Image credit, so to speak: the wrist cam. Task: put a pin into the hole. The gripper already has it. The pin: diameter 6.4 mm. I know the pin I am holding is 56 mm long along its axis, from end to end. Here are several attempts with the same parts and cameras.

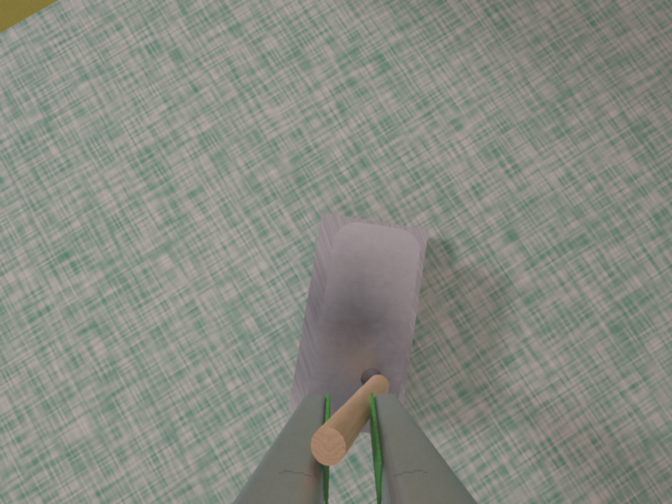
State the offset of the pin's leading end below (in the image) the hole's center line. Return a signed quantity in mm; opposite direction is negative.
-0.4
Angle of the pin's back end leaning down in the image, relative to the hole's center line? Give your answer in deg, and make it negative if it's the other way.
-1
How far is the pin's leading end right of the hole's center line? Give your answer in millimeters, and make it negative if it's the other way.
1.3
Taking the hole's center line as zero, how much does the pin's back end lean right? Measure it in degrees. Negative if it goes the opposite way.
-14
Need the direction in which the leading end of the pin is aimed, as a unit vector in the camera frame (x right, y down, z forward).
[0.26, 0.12, 0.96]

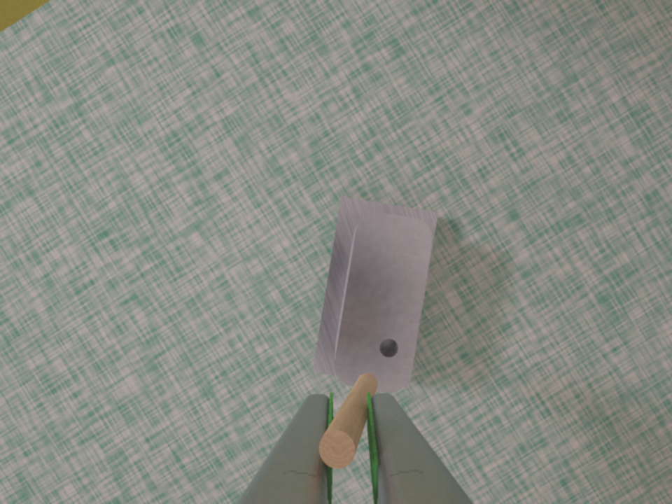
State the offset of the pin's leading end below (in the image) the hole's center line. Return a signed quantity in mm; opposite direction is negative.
2.8
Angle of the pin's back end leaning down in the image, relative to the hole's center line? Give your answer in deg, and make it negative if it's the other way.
-6
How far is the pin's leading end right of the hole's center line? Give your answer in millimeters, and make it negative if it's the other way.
-10.4
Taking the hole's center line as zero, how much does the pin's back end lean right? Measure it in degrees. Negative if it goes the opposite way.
-9
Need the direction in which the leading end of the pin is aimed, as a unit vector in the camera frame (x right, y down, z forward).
[0.17, 0.11, 0.98]

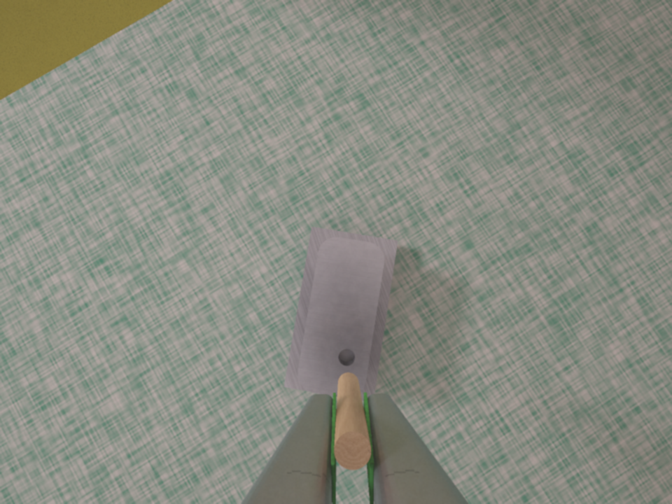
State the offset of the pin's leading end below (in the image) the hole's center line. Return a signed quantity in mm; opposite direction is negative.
0.0
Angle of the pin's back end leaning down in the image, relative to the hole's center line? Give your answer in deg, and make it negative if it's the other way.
0
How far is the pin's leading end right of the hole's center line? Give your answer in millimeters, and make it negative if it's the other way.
0.0
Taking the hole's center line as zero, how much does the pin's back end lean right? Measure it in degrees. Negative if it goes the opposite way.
0
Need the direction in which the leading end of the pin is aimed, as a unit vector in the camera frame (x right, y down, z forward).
[0.02, 0.11, 0.99]
